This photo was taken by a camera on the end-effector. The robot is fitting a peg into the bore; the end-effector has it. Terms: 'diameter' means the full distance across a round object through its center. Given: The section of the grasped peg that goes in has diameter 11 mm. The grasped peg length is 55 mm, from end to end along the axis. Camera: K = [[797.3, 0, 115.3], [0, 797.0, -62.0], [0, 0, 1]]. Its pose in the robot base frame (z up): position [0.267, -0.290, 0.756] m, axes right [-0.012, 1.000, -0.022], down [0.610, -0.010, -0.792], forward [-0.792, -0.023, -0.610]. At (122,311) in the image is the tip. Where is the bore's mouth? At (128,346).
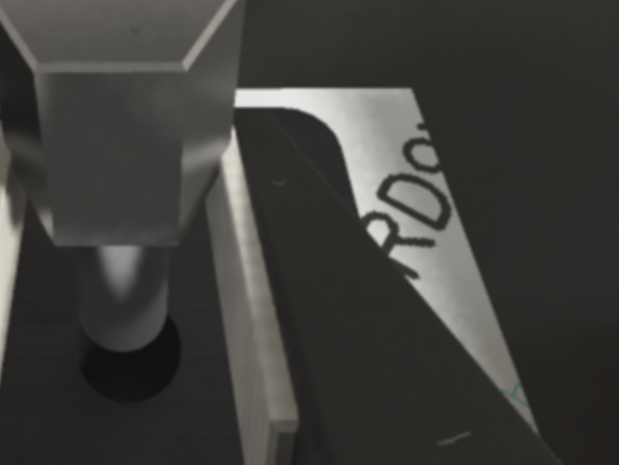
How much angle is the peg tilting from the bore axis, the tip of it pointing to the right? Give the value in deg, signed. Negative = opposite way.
0
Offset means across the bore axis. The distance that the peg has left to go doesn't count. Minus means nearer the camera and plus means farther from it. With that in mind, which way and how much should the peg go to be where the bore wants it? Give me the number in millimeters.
-1.1 mm
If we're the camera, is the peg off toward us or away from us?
away from us
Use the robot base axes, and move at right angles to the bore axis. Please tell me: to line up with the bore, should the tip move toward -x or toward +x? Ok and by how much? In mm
1.1 mm +x
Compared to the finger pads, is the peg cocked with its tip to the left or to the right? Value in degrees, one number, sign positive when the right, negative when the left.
1
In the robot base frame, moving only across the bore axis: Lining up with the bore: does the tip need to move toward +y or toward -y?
+y
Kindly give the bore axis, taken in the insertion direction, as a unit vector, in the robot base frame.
[0.00, 0.00, -1.00]
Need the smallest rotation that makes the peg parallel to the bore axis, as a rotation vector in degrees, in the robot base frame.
[0, 0, 0]
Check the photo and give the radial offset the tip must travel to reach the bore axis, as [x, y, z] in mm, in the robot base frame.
[1.1, 0.7, 0.0]
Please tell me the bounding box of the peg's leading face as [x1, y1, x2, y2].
[87, 277, 157, 346]
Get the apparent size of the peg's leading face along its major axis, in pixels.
70
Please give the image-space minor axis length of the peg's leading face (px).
69
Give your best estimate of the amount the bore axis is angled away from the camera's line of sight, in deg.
25
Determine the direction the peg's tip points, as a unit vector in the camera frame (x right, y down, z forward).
[0.02, 0.79, 0.61]
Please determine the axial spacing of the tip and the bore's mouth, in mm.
7.1
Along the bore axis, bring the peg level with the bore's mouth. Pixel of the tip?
(123,338)
